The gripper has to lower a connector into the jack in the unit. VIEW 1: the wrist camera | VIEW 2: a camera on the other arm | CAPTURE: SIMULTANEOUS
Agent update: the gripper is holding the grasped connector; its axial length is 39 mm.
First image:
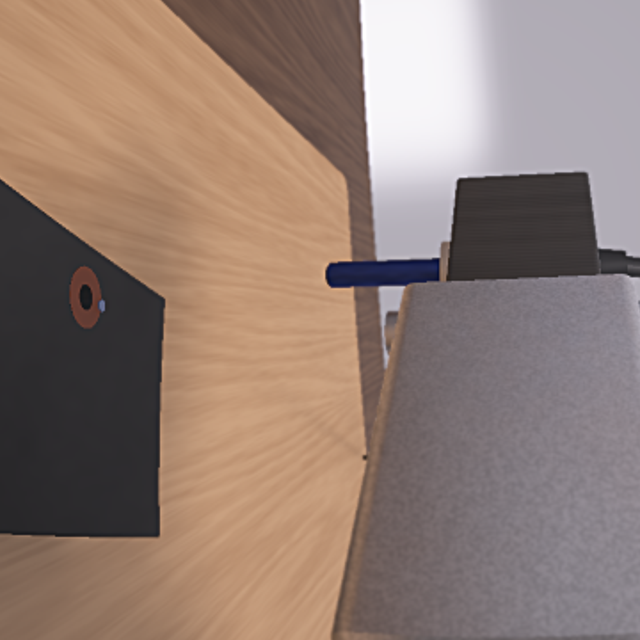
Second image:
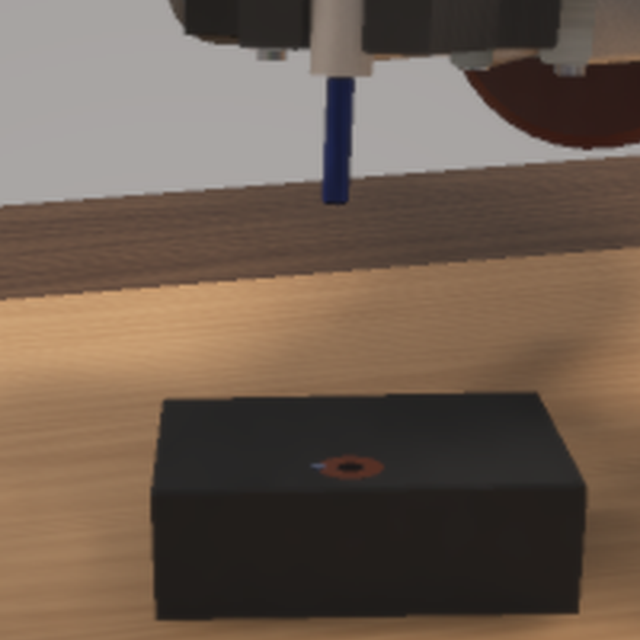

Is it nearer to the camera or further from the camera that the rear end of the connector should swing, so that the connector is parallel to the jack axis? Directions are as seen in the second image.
Nearer

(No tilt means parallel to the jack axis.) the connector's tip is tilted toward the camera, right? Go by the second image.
yes

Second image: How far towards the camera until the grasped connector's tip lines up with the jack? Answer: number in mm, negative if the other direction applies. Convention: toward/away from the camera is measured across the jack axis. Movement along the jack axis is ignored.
-2.1

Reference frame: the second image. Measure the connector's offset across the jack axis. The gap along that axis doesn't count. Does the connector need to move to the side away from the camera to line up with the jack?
Yes

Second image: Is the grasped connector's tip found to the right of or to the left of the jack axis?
Left

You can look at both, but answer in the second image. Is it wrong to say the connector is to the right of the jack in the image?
Yes
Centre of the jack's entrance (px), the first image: (85, 297)
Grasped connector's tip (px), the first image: (327, 275)
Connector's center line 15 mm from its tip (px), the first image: (424, 271)
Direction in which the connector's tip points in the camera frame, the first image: [-0.99, 0.05, 0.11]
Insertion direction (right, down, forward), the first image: [-1.00, 0.09, 0.04]
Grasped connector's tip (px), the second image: (334, 204)
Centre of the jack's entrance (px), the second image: (350, 467)
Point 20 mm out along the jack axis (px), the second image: (351, 342)
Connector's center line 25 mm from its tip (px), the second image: (343, 22)
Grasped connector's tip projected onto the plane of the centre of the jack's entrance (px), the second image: (333, 471)
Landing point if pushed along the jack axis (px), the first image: (94, 291)

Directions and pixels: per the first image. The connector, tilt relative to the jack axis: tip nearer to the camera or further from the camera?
Further
